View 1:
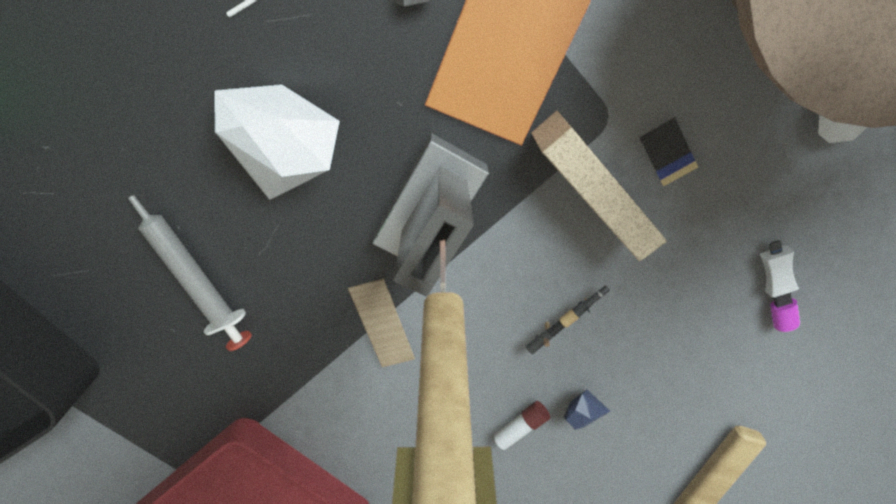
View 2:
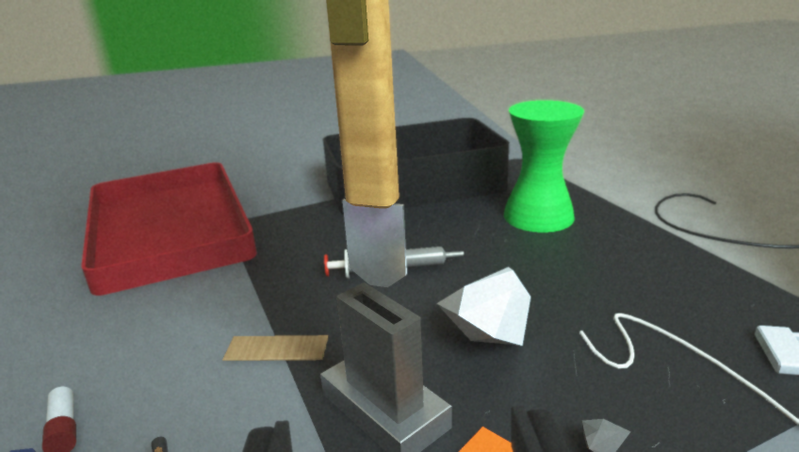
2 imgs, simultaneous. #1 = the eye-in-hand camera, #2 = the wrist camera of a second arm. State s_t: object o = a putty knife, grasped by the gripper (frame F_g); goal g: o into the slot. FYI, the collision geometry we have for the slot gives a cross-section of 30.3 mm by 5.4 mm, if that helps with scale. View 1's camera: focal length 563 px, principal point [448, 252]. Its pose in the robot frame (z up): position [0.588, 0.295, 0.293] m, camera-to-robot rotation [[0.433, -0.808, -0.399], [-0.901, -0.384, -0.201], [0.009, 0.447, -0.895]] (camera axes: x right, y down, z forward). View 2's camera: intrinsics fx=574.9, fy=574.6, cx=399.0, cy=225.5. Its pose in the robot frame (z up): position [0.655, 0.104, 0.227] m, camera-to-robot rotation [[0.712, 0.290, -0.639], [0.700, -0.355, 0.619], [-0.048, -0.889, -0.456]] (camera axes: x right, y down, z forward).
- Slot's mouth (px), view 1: [432, 252]
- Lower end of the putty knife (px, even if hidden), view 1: [443, 261]
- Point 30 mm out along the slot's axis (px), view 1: [431, 286]
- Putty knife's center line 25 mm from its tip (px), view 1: [443, 292]
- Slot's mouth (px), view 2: [377, 306]
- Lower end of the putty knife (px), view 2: [378, 285]
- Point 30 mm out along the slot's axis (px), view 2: [372, 251]
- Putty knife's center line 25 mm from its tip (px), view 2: [375, 236]
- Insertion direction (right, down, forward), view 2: [0.05, 0.89, 0.46]
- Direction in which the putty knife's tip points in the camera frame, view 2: [0.05, 0.89, 0.46]
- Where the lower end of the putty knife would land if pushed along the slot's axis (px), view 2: [381, 313]
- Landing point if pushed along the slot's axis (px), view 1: [443, 245]

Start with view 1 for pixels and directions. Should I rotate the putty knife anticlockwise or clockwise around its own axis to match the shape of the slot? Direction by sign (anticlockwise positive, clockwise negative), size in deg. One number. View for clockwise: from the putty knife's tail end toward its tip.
-31

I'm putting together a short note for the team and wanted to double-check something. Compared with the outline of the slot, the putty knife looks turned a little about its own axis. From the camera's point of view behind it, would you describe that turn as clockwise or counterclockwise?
Counterclockwise

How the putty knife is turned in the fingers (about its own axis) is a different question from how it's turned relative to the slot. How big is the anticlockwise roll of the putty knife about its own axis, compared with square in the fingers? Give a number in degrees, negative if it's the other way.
1

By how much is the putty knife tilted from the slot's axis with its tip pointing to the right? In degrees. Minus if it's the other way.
0

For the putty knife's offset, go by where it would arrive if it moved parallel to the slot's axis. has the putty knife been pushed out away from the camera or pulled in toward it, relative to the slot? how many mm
pulled in toward the camera, 4 mm

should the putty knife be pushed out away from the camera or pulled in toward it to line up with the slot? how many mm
pushed out away from the camera, 4 mm

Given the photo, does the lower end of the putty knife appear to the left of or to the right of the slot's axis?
Right

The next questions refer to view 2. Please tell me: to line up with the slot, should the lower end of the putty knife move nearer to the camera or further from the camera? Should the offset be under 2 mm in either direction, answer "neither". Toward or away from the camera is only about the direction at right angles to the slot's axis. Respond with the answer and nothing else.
Further
